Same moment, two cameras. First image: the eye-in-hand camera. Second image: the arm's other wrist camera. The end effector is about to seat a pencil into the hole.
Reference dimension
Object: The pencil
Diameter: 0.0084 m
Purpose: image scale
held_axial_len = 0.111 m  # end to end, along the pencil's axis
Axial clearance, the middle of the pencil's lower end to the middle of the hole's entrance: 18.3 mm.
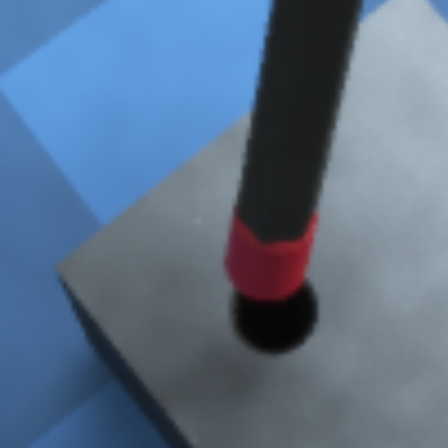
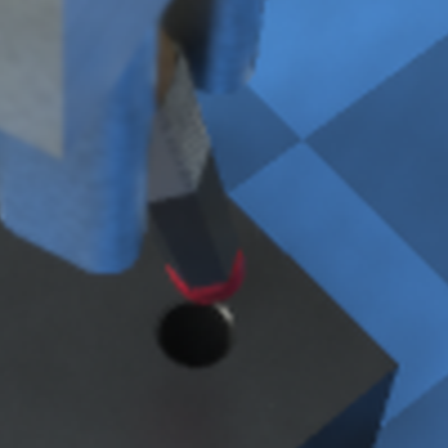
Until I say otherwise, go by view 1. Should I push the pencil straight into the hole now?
No. Tilt the pencil's upper end 6° left and 18° down in the image, pivoting on its lower end. Move the pencil 0.8 mm right and 0.5 mm down in the image. Then push it straight in.
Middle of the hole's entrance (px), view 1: (273, 309)
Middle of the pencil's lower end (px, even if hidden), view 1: (264, 268)
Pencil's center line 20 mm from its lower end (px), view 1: (286, 160)
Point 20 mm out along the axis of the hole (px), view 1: (272, 270)
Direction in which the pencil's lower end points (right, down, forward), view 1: [-0.13, 0.69, 0.71]
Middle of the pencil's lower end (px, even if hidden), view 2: (208, 268)
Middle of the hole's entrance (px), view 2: (195, 332)
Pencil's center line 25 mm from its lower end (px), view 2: (194, 234)
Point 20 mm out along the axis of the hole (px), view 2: (201, 257)
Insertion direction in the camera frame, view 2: [0.02, 0.46, 0.89]
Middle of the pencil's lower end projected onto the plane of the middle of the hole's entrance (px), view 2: (202, 336)
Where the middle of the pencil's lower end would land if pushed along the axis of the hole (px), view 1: (266, 304)
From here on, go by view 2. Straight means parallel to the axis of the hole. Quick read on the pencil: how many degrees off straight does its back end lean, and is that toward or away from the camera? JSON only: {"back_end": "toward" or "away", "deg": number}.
{"back_end": "toward", "deg": 19}
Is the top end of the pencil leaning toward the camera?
Yes
